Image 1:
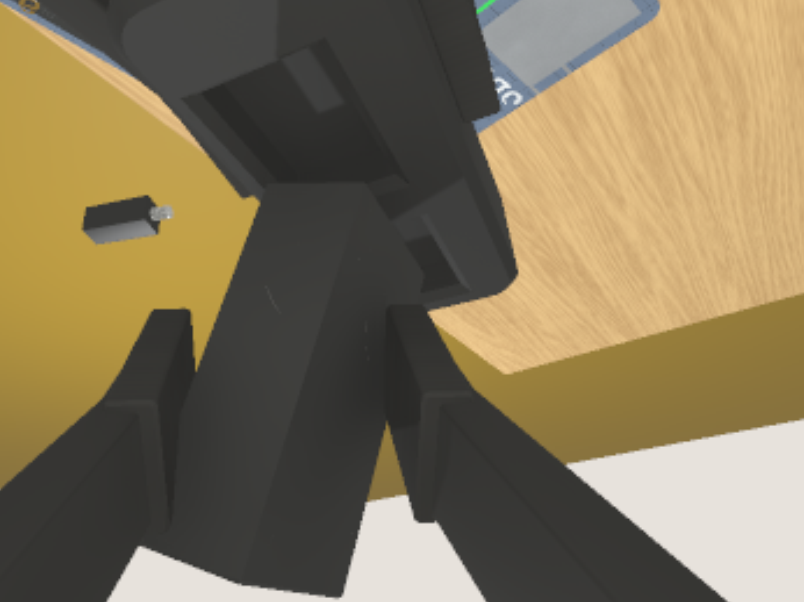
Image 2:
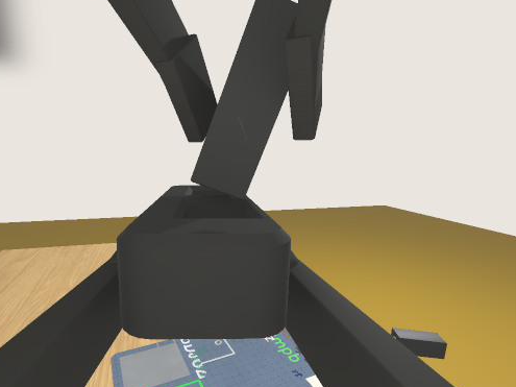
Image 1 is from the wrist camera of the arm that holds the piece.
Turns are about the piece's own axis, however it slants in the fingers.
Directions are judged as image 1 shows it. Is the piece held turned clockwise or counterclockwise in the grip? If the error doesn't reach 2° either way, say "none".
Counterclockwise
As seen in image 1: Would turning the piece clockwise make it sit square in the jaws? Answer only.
Yes
